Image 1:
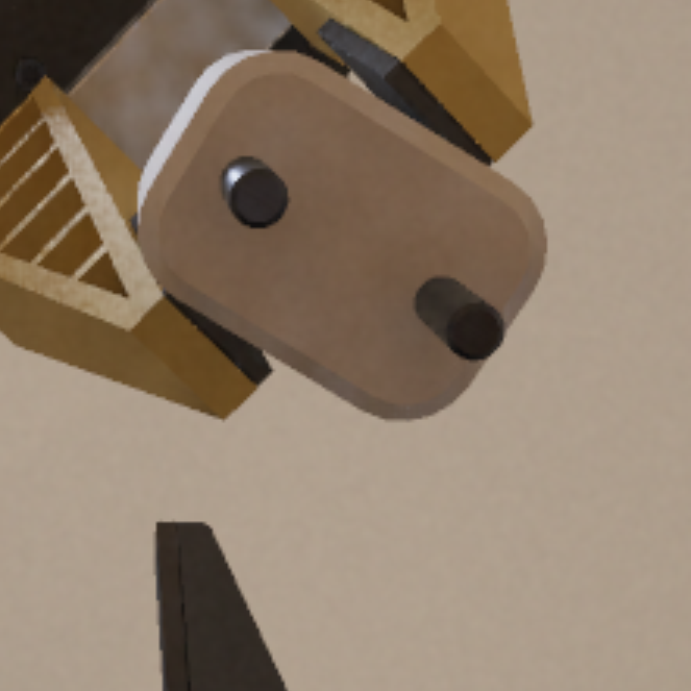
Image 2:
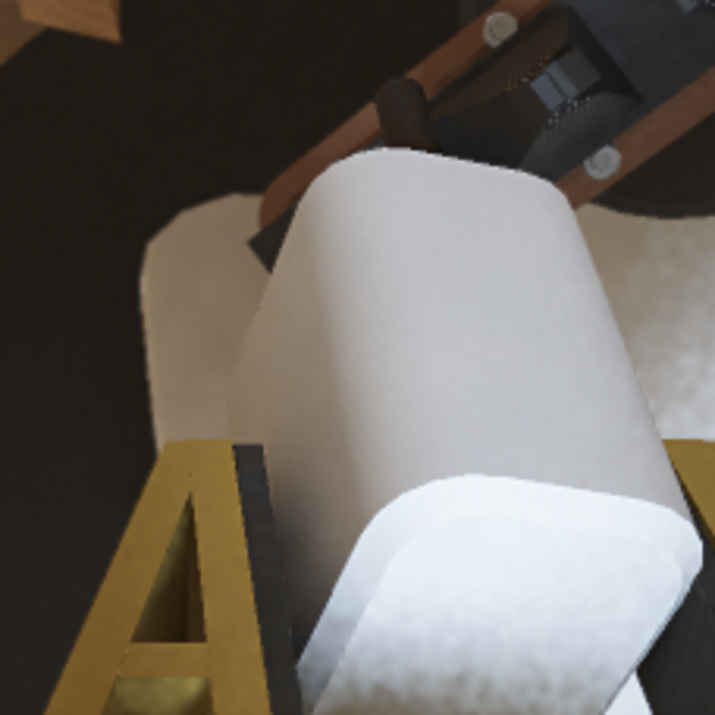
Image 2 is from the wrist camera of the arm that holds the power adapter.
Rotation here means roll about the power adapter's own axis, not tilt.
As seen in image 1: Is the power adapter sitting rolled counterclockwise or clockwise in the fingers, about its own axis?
counterclockwise
